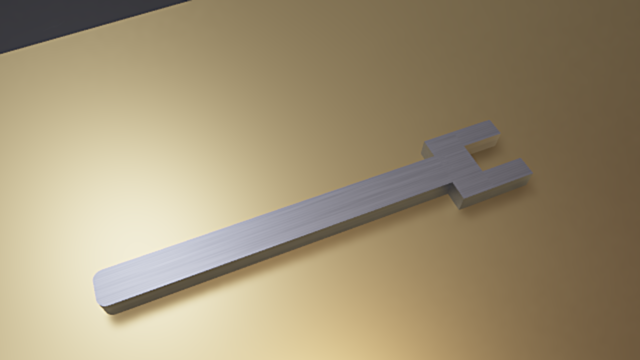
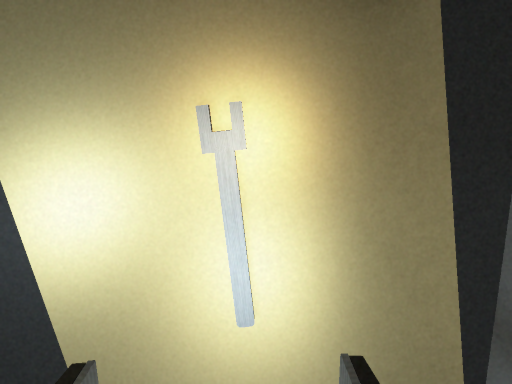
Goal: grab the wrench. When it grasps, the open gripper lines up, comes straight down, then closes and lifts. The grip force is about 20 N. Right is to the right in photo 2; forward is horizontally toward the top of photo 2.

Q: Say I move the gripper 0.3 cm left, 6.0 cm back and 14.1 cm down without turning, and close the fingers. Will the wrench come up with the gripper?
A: Yes.

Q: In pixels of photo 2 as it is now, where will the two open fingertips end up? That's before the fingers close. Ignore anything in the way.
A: (183, 304) and (282, 301)

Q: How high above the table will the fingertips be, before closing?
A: 0.5 cm

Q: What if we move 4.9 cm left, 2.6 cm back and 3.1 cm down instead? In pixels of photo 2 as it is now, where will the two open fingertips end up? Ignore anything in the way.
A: (13, 375) and (196, 370)

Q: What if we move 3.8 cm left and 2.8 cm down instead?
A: (28, 323) and (223, 318)
